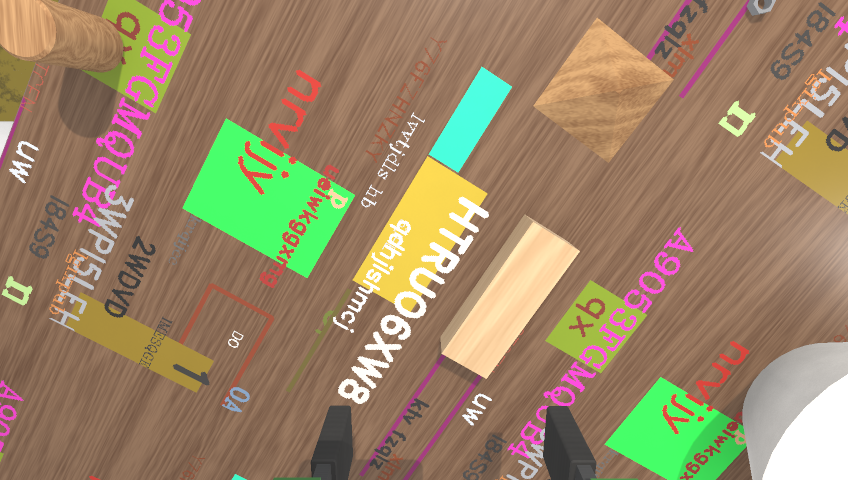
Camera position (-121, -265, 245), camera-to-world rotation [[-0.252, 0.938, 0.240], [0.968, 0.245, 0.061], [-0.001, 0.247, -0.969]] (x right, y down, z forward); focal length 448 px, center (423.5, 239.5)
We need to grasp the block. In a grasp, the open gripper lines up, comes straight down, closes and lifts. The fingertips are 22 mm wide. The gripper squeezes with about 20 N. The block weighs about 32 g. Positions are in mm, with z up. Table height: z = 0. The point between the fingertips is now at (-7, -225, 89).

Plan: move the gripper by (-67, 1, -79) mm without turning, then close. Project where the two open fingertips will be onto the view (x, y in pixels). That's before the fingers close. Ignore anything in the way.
(403, 231) and (547, 232)

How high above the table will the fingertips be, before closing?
10 mm

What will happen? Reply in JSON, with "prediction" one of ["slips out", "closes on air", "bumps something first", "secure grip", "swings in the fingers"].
{"prediction": "bumps something first"}
